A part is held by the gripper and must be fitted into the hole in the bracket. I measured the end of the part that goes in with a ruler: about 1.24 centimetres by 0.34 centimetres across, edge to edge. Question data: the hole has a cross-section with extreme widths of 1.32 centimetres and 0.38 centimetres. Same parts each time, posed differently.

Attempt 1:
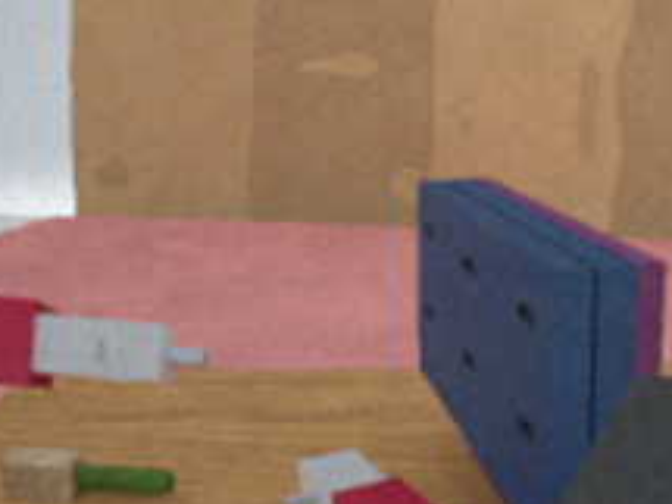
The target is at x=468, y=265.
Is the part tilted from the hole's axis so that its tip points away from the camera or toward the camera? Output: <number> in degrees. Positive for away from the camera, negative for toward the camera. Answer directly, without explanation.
-3
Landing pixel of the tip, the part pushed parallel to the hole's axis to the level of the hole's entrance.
x=485, y=336
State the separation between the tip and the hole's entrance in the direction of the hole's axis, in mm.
65.6 mm

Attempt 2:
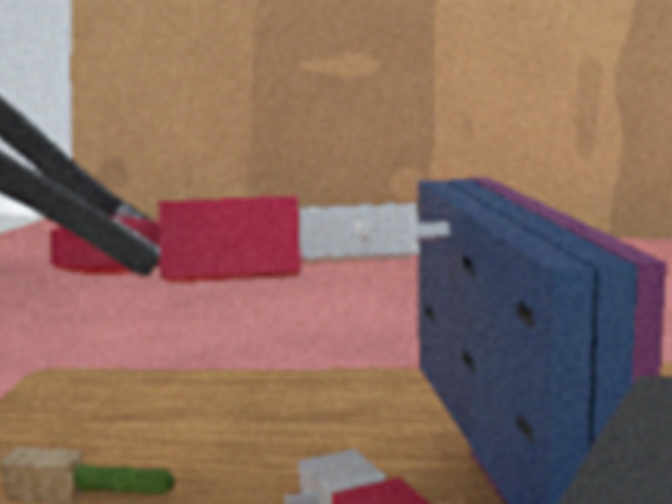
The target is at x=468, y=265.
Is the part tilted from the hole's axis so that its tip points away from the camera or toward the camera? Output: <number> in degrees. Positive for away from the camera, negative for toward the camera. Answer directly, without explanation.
-2
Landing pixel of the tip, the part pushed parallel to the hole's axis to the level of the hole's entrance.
x=455, y=230
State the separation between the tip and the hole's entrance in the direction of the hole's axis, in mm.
2.8 mm

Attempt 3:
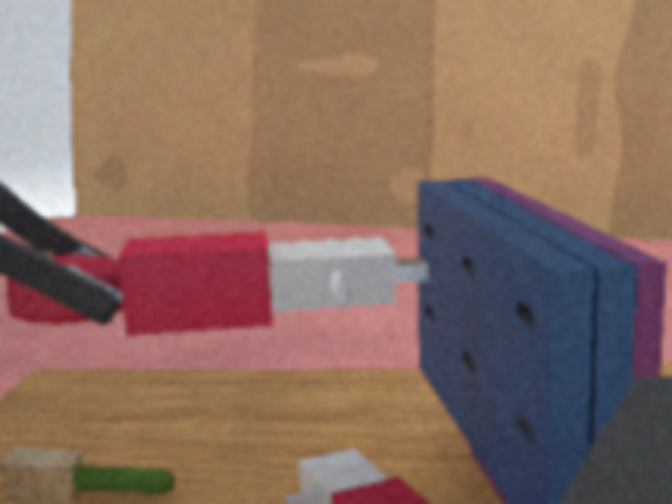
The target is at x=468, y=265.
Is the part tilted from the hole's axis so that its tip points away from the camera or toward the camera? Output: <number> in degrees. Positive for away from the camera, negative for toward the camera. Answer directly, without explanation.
0
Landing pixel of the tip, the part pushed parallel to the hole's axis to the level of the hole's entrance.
x=468, y=265
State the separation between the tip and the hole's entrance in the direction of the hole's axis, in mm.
11.3 mm

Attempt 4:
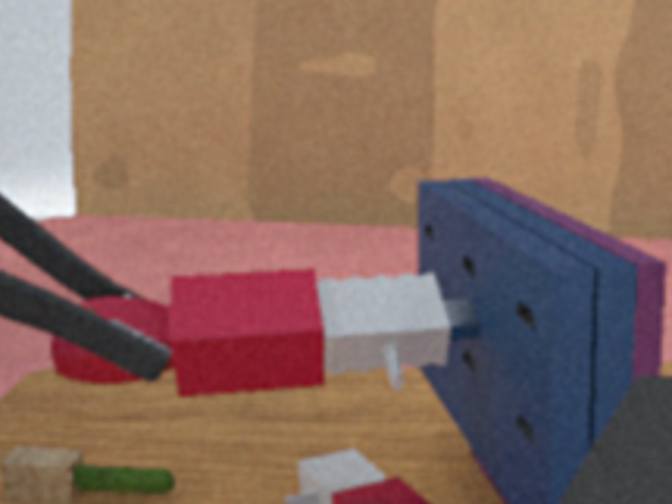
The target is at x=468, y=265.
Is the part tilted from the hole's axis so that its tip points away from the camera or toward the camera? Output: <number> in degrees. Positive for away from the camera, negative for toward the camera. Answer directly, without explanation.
0
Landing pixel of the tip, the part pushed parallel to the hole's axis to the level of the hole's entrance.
x=475, y=315
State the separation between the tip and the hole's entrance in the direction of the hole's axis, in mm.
0.4 mm

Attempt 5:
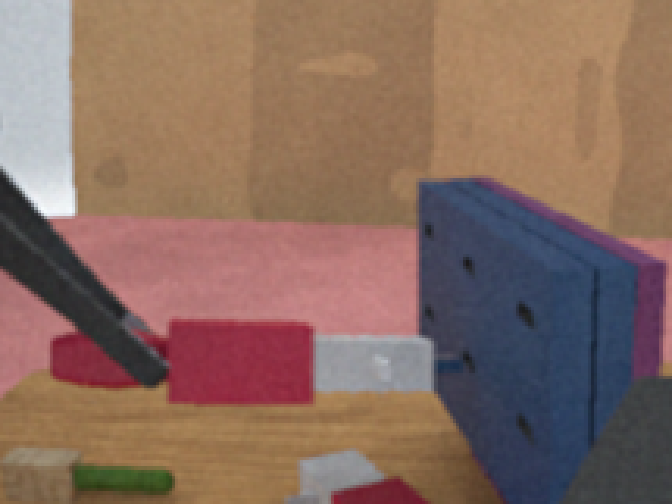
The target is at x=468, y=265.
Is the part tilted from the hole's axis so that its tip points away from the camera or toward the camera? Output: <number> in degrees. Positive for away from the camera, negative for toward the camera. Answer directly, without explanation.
+3
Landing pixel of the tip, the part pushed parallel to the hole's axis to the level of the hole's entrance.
x=468, y=361
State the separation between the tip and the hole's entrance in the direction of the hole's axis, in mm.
2.9 mm
